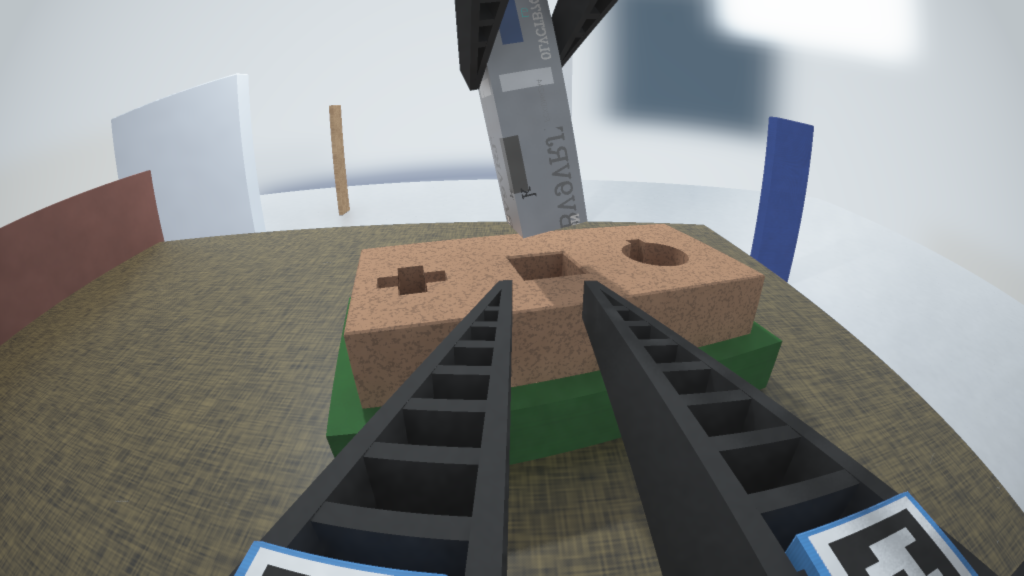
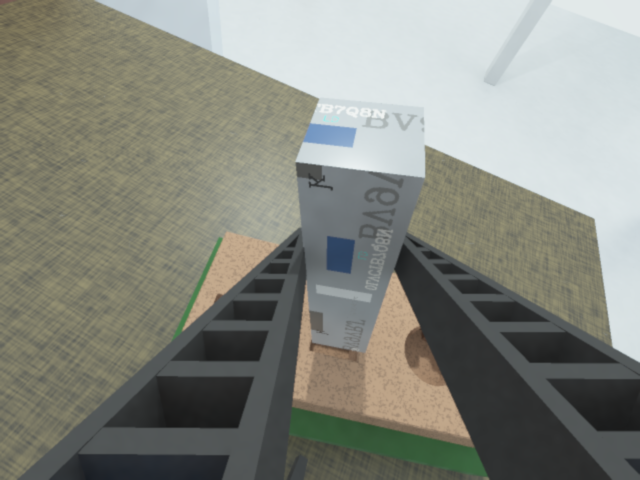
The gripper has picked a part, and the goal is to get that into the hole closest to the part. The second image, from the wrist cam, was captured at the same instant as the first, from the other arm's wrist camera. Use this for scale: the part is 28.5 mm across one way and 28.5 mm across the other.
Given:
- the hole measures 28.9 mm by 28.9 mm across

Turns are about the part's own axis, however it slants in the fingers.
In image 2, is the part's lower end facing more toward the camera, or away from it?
away
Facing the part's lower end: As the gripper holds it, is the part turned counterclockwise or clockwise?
counterclockwise
